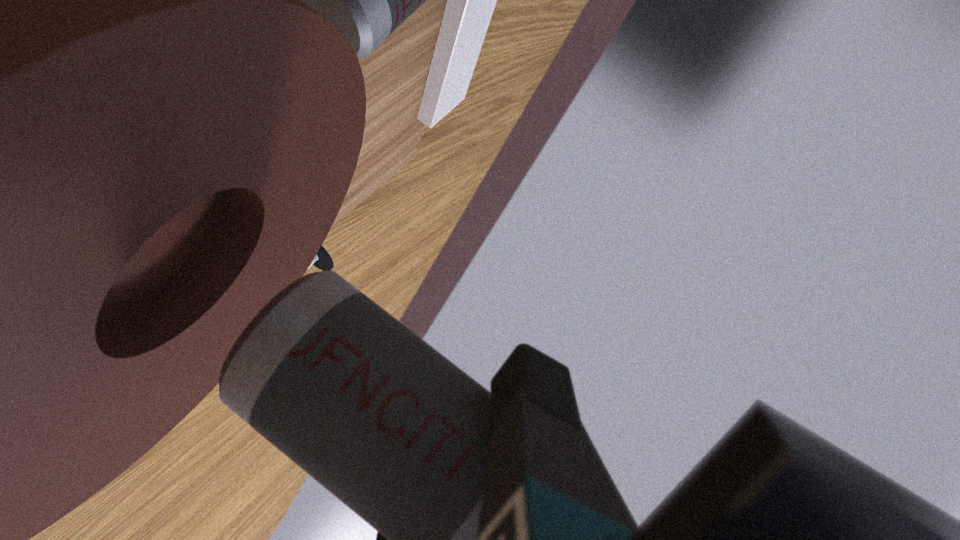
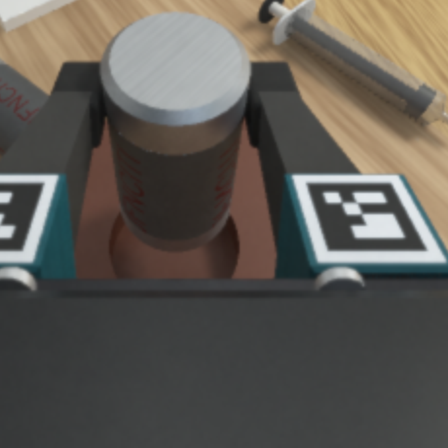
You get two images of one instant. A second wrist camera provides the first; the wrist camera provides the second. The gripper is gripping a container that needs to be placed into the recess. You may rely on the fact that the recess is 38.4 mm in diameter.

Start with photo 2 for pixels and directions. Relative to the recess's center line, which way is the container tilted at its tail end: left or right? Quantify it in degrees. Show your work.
Leading end at x=175, y=200
50 mm back along its center line: x=175, y=84
If it were straight, that would be at x=175, y=83
The difference has a component of 0.1 px right
At about 4.71 px/mm, that's 0.1 / 4.71 = 0.0 mm
Its tail end leans asin(0.0 / 50) = 0° that way
Answer: 0 degrees
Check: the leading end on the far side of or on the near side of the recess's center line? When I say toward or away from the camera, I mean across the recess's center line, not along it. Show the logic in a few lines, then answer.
Photo 2: leading end at x=175, y=200, recess at x=174, y=241
Photo 1: leading end at x=274, y=330, recess at x=188, y=274
Let g be the gap along the axis, d the offset away from photo 2's camera, and s the offset to the right in photo 2
s ≈ 0.2 mm
In photo 2 it looks 10.5 mm out along the axis: 0.41 g + 0.91 d = 10.5
In photo 1 it looks 17.7 mm out along the axis: 0.91 g + 0.34 d + 0.23 s = 17.7
Solving: g = 18.1 mm, d = 3.4 mm
Answer: Far side
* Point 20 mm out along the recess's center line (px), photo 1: x=271, y=340
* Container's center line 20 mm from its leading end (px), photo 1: x=358, y=397
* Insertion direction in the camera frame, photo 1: [-0.79, -0.60, 0.11]
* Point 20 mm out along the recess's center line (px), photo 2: x=174, y=208
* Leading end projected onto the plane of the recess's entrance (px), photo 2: x=175, y=229
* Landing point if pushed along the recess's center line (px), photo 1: x=200, y=271
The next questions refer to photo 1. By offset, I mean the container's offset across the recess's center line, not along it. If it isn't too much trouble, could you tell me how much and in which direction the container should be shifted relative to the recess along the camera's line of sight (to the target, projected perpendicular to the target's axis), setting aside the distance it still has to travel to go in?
3.0 mm toward the camera
